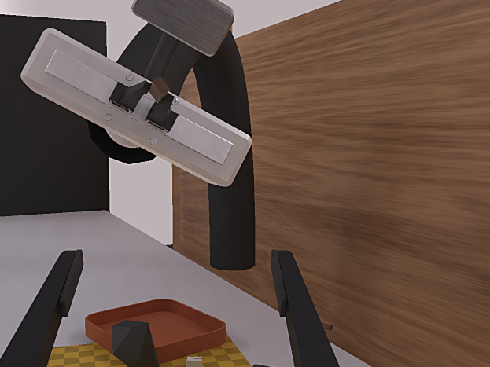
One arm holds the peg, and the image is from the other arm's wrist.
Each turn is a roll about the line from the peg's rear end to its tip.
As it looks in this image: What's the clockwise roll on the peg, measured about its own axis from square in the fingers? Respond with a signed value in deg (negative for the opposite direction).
+26
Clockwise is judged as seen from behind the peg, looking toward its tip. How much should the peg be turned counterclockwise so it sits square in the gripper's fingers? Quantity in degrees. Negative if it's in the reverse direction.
-26
